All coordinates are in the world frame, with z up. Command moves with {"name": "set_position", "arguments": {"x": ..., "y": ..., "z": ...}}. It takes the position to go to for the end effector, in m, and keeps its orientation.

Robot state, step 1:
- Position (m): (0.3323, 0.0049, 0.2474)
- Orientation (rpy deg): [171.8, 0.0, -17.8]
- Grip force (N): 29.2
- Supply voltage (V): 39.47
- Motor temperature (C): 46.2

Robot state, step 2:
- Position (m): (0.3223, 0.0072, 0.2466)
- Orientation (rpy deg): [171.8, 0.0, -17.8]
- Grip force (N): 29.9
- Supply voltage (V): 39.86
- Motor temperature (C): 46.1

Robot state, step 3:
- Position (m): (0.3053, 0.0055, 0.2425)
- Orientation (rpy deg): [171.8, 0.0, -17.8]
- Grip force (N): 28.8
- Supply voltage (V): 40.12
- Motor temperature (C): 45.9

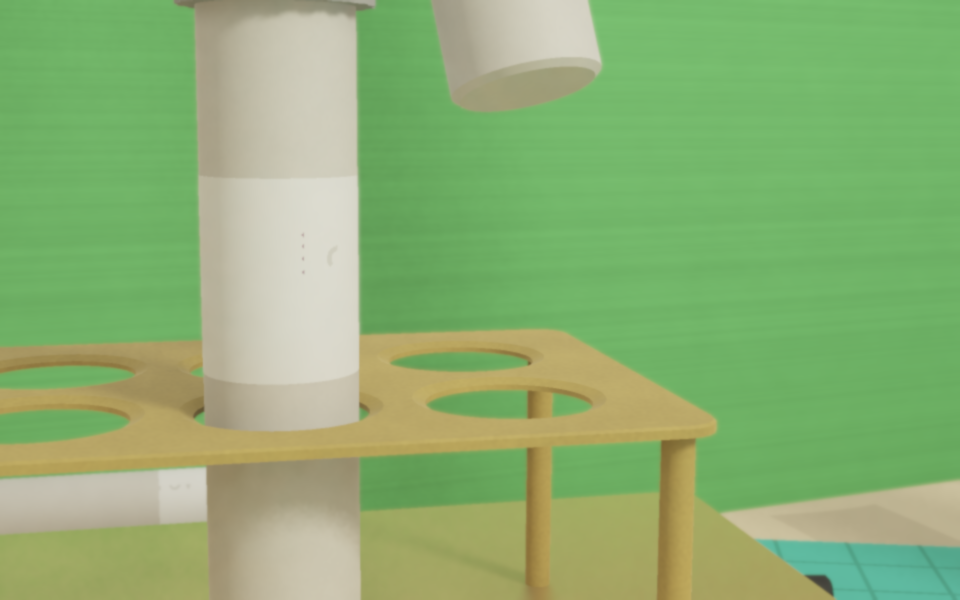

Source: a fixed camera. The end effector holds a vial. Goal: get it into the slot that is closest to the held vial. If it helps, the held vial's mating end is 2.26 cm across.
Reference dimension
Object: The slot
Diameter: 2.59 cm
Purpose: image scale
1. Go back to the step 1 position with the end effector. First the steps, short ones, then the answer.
Now at (0.3053, 0.0055, 0.2425)
Move by (0.0270, -0.0006, 0.0049)
x: 0.3053 + 0.0270 = 0.3323
y: 0.0055 - 0.0006 = 0.0049
z: 0.2425 + 0.0049 = 0.2474
Answer: {"name": "set_position", "arguments": {"x": 0.3323, "y": 0.0049, "z": 0.2474}}
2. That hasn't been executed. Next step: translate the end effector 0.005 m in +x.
{"name": "set_position", "arguments": {"x": 0.3103, "y": 0.0055, "z": 0.2425}}
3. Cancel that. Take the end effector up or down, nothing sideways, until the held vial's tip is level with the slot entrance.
{"name": "set_position", "arguments": {"x": 0.3053, "y": 0.0055, "z": 0.1959}}
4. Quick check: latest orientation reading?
[171.8, 0.0, -17.8]
